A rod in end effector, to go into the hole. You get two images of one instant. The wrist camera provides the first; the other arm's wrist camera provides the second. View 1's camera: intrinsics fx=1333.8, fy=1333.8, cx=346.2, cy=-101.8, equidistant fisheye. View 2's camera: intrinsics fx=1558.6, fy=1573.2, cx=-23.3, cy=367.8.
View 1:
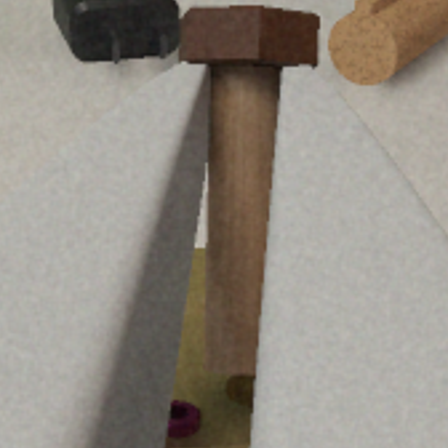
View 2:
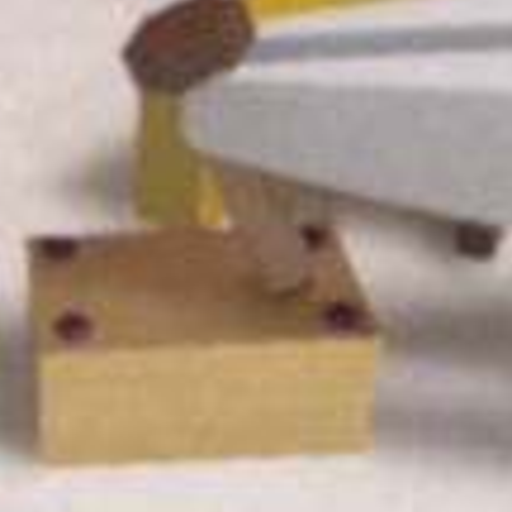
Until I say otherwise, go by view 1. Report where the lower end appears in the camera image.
(239, 369)

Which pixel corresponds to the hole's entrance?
(264, 387)

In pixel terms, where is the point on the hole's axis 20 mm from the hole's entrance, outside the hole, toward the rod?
(264, 256)

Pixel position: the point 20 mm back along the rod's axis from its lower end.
(242, 219)

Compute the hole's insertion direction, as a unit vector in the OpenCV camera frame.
[-0.03, 0.98, 0.22]

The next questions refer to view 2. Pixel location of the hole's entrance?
(280, 279)

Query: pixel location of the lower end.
(285, 274)

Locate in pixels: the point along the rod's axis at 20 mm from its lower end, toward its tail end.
(243, 172)

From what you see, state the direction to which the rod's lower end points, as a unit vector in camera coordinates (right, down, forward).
[0.43, 0.76, 0.49]

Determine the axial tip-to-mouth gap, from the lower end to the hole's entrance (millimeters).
3.0

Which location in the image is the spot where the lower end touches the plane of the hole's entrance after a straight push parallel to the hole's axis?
(283, 290)

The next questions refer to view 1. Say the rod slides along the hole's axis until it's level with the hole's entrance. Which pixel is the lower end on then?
(239, 388)

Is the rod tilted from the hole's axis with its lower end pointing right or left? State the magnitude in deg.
1° left

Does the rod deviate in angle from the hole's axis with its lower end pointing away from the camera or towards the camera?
Towards

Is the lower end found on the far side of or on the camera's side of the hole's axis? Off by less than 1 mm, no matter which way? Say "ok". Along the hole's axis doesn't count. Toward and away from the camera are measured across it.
ok

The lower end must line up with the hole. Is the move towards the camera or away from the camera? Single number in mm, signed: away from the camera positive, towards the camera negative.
+0.3

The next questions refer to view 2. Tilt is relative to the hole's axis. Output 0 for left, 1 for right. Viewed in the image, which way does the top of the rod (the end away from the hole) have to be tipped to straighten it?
1
